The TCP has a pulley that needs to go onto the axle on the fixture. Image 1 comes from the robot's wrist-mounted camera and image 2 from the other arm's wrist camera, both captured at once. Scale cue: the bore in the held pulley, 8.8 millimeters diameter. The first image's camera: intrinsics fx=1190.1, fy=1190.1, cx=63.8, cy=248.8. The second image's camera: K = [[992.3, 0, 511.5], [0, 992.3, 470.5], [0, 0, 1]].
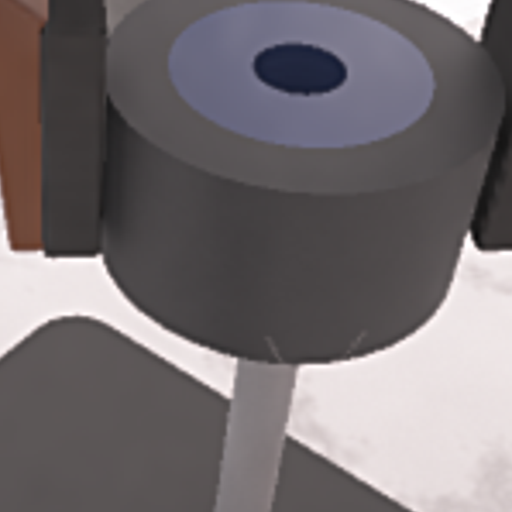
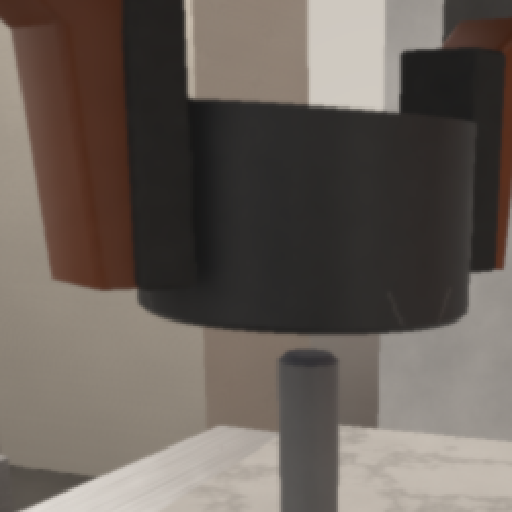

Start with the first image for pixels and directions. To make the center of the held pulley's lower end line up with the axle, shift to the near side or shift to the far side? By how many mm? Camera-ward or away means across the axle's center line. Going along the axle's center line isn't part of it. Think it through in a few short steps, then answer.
The first image: lower end at [272, 240], axle at [285, 258]
The second image: lower end at [308, 309], axle at [308, 353]
Let g be the gap along the axis, d the offset away from the first image's camera, and s the offset to the right in the first image
s ≈ -1.7 mm
In the first image it looks 1.7 mm out along the axis: 0.75 g + 0.66 d + 0.01 s = 1.7
In the second image it looks 5.1 mm out along the axis: 0.98 g + 0.17 d + 0.07 s = 5.1
Solving: g = 6.1 mm, d = -4.3 mm
So: far side, 4.3 mm
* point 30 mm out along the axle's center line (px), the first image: [325, 24]
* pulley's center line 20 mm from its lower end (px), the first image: [297, 82]
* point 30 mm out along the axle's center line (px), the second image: [307, 92]
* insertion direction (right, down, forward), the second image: [-0.06, 0.96, 0.29]
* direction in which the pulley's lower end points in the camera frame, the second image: [-0.06, 0.96, 0.29]
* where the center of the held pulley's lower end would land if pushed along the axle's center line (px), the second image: [308, 360]
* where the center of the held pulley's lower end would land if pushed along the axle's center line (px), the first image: [266, 281]
